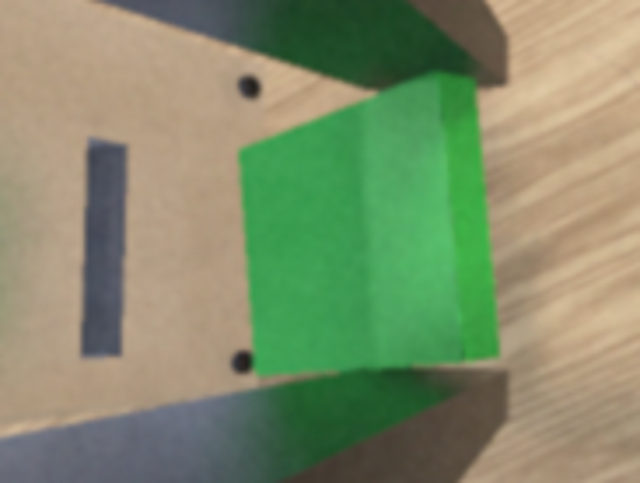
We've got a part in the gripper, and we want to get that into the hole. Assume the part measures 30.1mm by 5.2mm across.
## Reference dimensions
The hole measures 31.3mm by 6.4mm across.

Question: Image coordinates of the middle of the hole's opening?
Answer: (104, 248)

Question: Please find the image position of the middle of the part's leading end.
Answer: (264, 261)

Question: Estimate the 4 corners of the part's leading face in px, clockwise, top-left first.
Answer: (236, 149), (274, 152), (291, 371), (254, 376)

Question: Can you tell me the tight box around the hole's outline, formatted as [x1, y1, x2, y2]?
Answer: [80, 136, 128, 359]

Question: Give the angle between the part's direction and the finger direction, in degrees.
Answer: 63°

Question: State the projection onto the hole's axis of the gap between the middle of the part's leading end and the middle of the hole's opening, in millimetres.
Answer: 28.0 mm

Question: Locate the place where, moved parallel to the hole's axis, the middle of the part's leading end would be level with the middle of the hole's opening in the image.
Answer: (108, 263)

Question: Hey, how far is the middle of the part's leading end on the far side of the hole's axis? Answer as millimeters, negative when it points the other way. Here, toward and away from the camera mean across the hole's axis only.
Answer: 0.6

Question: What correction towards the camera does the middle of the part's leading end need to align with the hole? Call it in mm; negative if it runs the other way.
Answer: 0.6

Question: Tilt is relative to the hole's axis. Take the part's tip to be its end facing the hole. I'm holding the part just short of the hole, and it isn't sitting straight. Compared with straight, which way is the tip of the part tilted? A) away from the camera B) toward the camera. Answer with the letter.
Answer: A

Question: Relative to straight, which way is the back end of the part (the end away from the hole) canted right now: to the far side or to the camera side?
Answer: Camera side

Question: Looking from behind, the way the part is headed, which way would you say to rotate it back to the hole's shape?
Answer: Clockwise.

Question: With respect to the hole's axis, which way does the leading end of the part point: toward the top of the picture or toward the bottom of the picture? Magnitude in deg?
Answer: down, 7°

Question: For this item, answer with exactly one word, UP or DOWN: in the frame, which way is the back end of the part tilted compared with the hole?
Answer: UP
